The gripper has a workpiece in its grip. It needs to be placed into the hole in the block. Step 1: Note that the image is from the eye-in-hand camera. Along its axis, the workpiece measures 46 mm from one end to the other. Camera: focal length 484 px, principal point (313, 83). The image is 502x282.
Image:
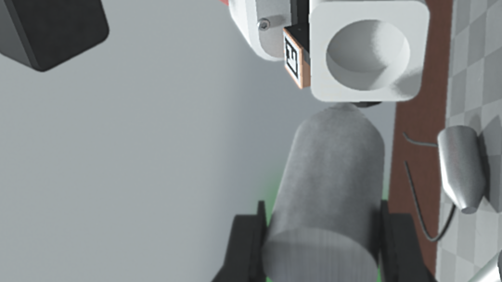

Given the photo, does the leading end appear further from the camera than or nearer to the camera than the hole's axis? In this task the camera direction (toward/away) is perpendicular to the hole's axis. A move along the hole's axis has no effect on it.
Further
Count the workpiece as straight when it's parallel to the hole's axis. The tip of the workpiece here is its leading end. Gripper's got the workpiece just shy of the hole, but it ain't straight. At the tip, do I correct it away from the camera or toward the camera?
Toward
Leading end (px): (344, 113)
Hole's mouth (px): (367, 56)
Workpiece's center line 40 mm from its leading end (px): (322, 241)
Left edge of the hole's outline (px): (325, 61)
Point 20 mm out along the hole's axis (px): (374, 102)
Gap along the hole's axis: 12 mm
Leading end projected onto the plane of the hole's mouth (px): (342, 86)
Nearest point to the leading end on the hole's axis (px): (371, 82)
